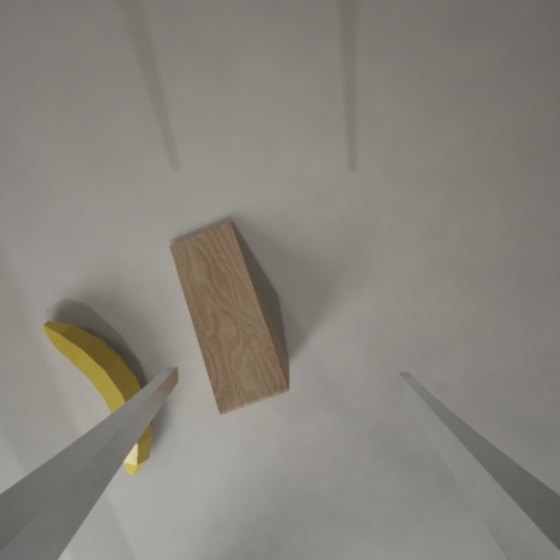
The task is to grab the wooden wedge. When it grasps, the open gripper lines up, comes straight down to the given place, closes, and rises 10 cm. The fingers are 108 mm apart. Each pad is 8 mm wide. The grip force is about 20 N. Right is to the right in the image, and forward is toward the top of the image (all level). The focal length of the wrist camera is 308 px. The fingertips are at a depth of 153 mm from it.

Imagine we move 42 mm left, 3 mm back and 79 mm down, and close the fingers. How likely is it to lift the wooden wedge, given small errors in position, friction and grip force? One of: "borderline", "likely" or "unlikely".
likely

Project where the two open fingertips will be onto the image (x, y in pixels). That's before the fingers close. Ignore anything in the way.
[160, 329] and [303, 332]

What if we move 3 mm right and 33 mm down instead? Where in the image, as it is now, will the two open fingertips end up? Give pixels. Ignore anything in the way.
[202, 349] and [382, 352]

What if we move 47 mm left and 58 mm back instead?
[95, 475] and [299, 481]

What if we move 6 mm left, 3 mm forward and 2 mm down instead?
[166, 366] and [382, 370]

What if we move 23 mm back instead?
[180, 416] and [393, 421]

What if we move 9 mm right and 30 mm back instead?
[199, 429] and [411, 434]

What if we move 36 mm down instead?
[198, 347] and [375, 350]

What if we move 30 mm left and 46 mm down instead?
[157, 341] and [323, 344]
